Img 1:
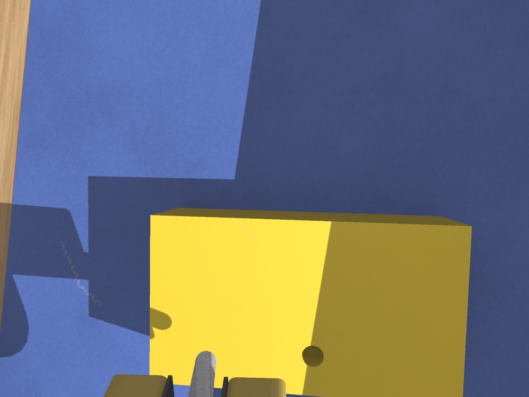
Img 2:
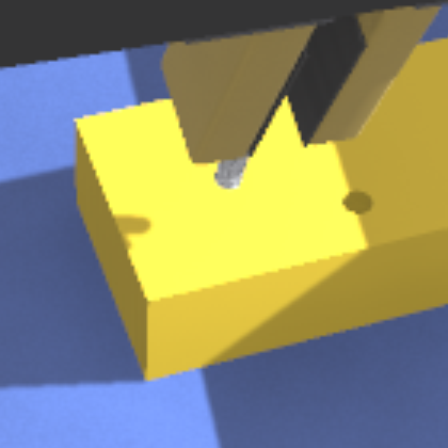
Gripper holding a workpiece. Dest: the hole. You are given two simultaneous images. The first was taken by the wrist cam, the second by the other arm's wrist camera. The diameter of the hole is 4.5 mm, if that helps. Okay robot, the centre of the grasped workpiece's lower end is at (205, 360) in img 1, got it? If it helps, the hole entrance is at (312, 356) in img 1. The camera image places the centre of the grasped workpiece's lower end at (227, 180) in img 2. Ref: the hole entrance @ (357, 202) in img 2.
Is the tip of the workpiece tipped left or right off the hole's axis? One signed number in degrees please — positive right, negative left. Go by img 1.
-11
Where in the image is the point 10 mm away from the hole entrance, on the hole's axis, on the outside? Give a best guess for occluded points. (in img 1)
(312, 380)
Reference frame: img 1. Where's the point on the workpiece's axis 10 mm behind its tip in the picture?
(201, 388)
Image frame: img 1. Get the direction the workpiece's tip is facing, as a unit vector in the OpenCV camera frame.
[-0.08, -0.07, 0.99]
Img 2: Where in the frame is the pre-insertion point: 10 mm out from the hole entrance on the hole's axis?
(363, 157)
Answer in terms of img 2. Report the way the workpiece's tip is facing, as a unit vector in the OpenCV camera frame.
[-0.23, 0.70, 0.68]
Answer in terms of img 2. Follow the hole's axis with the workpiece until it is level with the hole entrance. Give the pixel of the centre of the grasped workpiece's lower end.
(224, 223)
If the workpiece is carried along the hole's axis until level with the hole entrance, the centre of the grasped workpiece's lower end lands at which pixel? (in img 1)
(217, 340)
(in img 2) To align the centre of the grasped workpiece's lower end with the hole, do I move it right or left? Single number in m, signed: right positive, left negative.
0.0192
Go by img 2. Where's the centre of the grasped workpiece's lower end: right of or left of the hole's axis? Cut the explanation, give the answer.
left
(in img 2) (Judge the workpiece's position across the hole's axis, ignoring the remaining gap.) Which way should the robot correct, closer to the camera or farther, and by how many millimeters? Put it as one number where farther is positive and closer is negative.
+6.8 mm
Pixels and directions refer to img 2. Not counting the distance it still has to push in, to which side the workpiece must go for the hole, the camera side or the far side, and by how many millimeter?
To the far side, 6.8 mm.
